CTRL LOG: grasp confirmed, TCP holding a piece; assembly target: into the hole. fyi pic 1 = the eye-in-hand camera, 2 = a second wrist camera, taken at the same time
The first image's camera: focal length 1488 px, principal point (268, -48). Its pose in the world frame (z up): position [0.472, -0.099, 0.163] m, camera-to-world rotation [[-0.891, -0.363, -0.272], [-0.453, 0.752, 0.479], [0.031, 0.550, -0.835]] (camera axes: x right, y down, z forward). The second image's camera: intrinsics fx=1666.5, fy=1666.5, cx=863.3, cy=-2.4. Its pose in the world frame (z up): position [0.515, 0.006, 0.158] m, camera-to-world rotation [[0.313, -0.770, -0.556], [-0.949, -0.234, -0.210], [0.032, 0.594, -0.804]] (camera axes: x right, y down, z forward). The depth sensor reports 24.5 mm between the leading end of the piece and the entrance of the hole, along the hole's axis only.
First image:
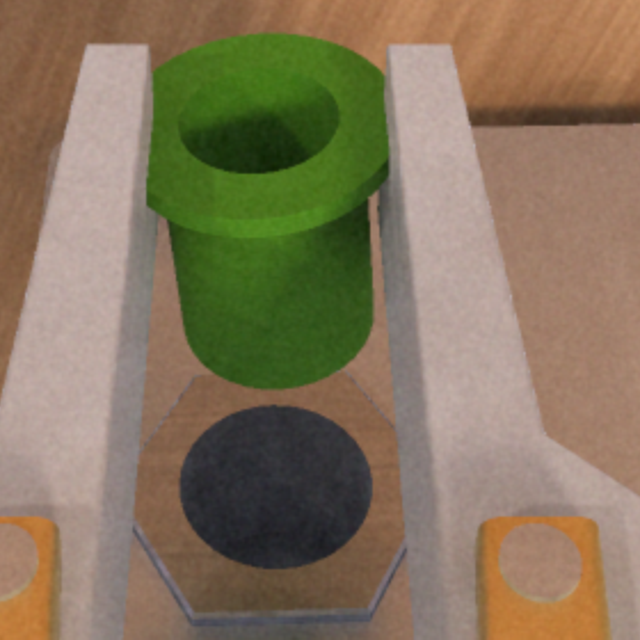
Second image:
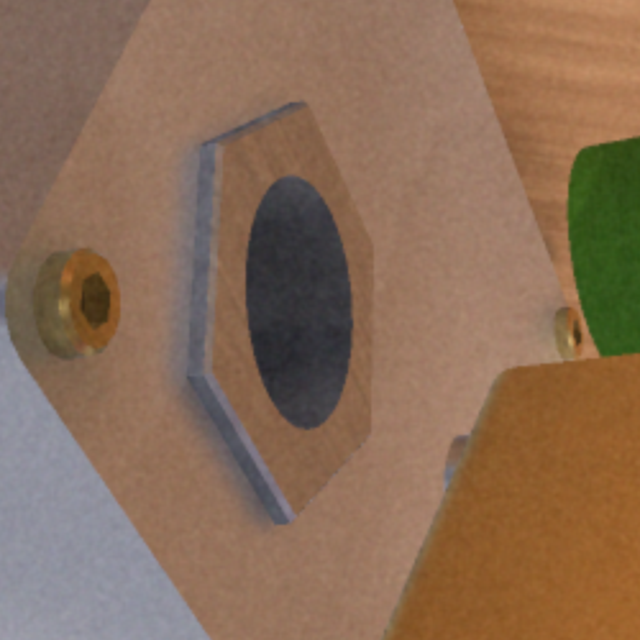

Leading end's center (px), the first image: (278, 313)
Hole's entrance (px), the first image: (275, 482)
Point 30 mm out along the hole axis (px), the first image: (276, 273)
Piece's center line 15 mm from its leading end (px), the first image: (266, 195)
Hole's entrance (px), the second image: (302, 300)
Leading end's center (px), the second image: (607, 259)
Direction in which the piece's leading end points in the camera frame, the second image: [-0.97, 0.20, 0.11]
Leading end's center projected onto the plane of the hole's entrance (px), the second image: (304, 300)
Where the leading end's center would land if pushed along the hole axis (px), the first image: (277, 480)

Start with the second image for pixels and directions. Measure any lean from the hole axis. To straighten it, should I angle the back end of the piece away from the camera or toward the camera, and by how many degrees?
Away from the camera, 3 degrees

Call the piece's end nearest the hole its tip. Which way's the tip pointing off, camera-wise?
Away from the camera.

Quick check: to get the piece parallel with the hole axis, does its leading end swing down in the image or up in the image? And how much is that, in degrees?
3° up

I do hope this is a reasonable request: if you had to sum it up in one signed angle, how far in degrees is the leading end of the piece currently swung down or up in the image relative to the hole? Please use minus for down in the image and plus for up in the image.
-3°

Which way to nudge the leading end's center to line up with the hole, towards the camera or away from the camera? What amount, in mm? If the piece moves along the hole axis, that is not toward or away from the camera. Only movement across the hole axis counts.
0 mm

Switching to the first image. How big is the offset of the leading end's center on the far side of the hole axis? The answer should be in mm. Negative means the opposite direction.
0

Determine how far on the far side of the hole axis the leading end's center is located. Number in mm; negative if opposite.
0
